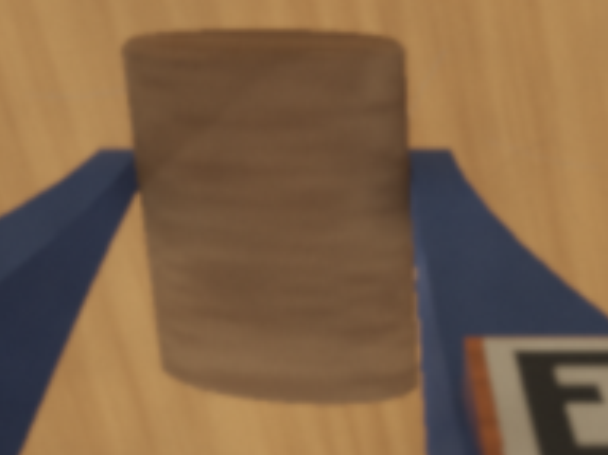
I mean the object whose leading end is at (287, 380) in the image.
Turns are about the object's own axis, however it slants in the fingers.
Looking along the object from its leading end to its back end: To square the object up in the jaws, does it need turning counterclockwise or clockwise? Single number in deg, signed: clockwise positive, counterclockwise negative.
14
